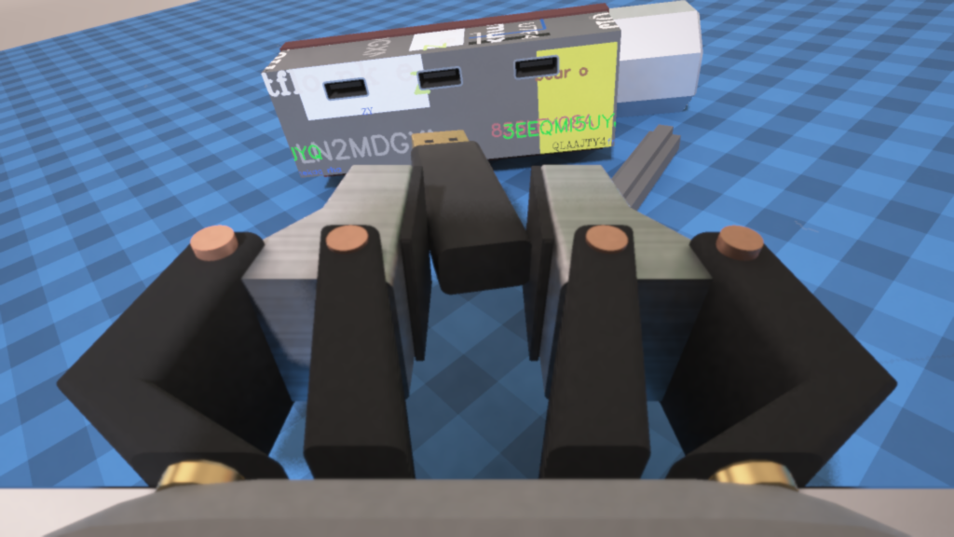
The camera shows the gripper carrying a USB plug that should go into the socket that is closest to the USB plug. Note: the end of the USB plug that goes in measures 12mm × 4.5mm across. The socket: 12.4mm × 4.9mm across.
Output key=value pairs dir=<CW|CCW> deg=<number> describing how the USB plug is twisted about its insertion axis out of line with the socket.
dir=CW deg=6

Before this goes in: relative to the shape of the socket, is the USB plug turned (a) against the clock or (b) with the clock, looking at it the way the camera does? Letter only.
b

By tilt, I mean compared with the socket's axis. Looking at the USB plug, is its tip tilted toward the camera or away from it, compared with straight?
away

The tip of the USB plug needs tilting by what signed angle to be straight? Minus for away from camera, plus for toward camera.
+7°

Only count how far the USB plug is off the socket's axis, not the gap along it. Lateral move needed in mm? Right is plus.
-2.0 mm

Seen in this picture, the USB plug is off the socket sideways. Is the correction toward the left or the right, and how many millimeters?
Toward the left, 2.0 mm

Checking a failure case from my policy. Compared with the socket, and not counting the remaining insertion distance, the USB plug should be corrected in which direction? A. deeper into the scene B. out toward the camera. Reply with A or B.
A

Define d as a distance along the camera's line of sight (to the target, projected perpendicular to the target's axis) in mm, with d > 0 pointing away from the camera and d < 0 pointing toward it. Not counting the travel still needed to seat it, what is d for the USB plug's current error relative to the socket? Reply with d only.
-2.2

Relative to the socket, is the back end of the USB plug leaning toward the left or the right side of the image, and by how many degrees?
Toward the right side, 10 degrees

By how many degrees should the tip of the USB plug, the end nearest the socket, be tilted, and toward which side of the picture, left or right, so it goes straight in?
10° to the right

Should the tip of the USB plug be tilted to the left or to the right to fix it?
The tip should be tilted to the right.
